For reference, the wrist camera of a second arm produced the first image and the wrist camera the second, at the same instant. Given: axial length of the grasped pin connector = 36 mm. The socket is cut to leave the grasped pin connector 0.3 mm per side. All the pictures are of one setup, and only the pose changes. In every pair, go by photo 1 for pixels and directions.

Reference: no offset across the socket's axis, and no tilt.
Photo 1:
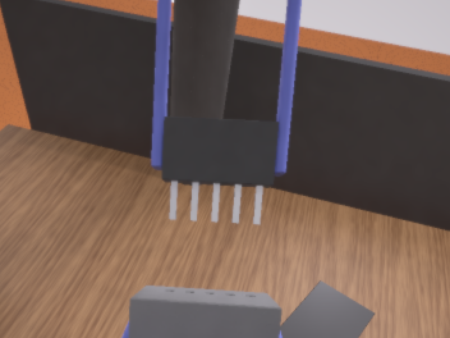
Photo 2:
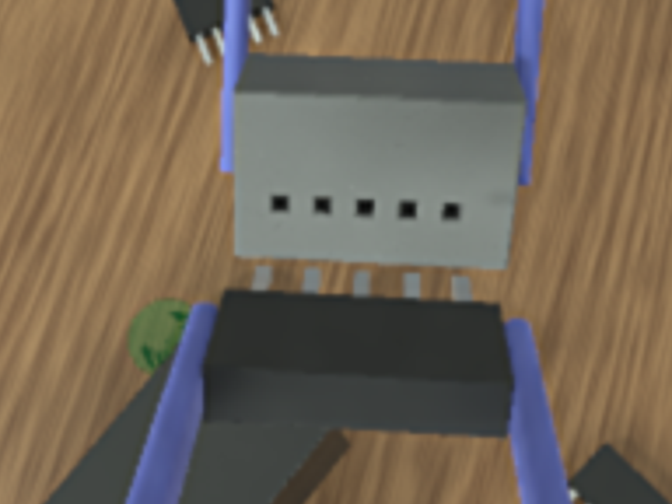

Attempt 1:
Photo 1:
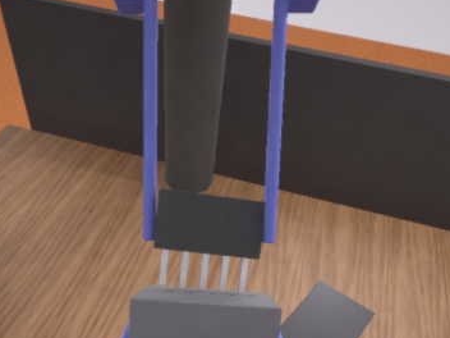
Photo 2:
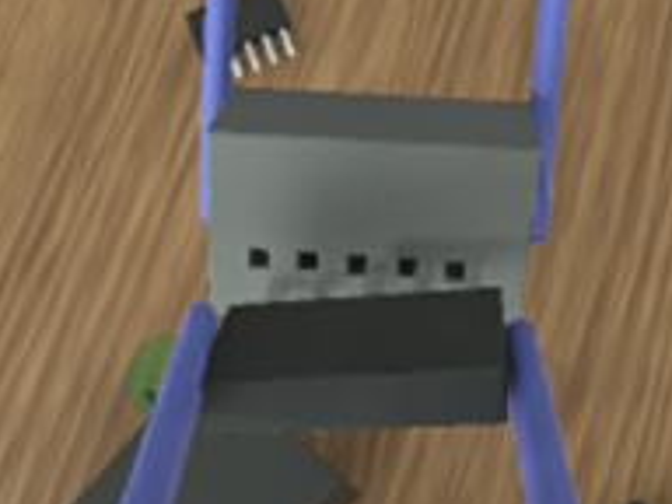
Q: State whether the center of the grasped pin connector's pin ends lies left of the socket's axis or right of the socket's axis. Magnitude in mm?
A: Left, 3.2 mm
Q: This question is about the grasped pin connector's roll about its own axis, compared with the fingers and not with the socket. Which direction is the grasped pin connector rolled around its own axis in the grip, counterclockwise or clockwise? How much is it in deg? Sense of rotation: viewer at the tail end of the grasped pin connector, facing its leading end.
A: Counterclockwise, 10.7°
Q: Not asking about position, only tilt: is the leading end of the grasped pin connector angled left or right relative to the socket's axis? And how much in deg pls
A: Left, 3.1°
